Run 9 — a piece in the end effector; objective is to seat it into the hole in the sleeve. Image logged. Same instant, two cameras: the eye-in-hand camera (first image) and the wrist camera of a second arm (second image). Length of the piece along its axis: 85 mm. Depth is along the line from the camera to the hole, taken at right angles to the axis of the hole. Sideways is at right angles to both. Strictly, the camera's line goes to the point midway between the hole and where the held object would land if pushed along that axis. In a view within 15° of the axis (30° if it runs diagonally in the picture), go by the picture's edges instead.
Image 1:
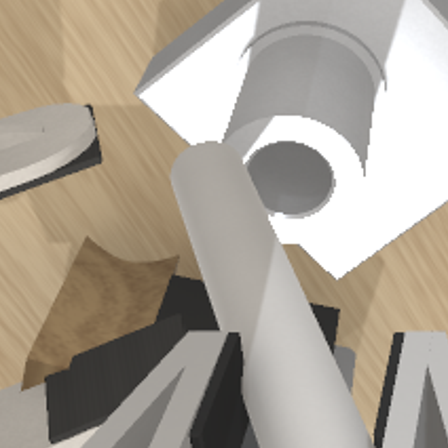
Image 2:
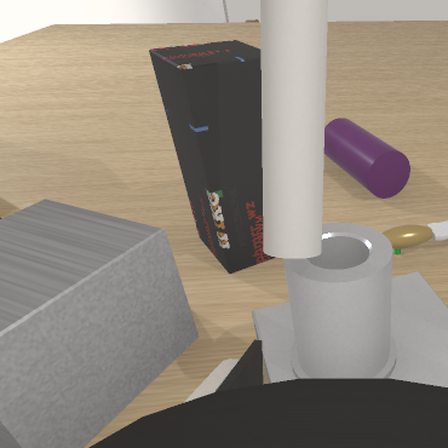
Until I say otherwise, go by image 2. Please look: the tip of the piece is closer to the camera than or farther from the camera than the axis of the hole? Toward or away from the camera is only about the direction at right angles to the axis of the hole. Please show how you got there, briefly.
Image 2: tip at (292, 251), hole at (338, 249)
Image 1: tip at (207, 173), hole at (288, 180)
Let g be the gap along the axis, d the offset away from image 2's camera, and s the offset to the right in image 2
s ≈ -10.3 mm
In image 2 it looks 0.1 mm out along the axis: 0.84 g + 0.54 d + 0.03 s = 0.1
In image 1 it looks 1.5 mm out along the axis: 0.52 g - 0.56 d + 0.64 s = 1.5
Solving: g = 6.1 mm, d = -8.8 mm
Answer: closer
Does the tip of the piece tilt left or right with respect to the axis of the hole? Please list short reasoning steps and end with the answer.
Tip at (292, 251)
30 mm back along its center line: (293, 101)
If it were straight, that would be at (274, 107)
The difference has a component of 17.8 px right
At about 5.49 px/mm, that's 17.8 / 5.49 = 3.2 mm
Its back end leans asin(3.2 / 30) = 6° that way, so its tip points left
Answer: left
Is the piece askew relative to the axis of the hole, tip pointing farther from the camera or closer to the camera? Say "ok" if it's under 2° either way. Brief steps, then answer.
If it were straight, the piece would be seen about 57° from end-on
It's seen about 76° from end-on
Its back end leans 76 - 57 = 19° farther from the camera, so its tip points closer to the camera
Answer: closer
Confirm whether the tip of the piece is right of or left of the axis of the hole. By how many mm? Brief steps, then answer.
Tip at (292, 251), hole at (338, 249)
Gap along the axis ≈ 6.1 mm
Pushed straight in, it lands at (295, 274)
Its miss has a component of 44.6 px left
Scale that way ≈ 4.35 px/mm
Offset = 44.6 / 4.35 = 10.3 mm
Answer: 10.3 mm left
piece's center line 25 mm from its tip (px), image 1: (236, 244)
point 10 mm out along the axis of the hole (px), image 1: (281, 211)
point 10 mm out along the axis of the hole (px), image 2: (336, 212)
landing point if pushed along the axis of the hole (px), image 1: (214, 155)
